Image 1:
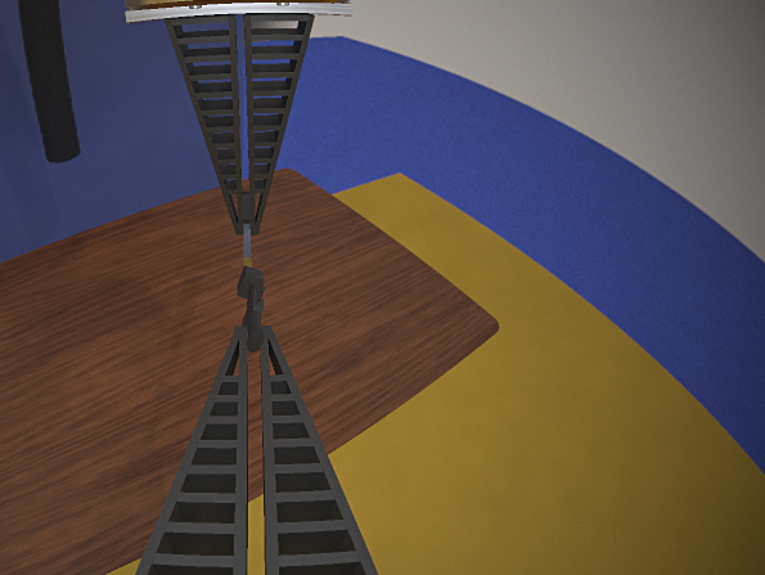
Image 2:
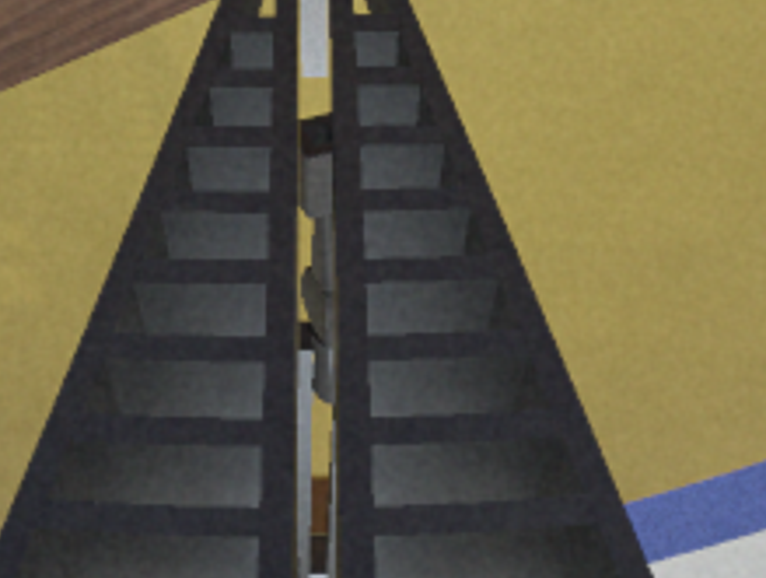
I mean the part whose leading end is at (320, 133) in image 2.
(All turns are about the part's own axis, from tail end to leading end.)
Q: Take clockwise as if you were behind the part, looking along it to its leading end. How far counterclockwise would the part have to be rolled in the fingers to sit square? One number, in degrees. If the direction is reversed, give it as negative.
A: 21
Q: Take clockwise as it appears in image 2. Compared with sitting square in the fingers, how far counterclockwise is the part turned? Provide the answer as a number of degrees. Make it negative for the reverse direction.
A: 21
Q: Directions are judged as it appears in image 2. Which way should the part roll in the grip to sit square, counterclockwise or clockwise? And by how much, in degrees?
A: 21° clockwise
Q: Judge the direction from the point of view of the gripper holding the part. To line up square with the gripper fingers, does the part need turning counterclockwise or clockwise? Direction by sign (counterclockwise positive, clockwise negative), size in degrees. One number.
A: 21
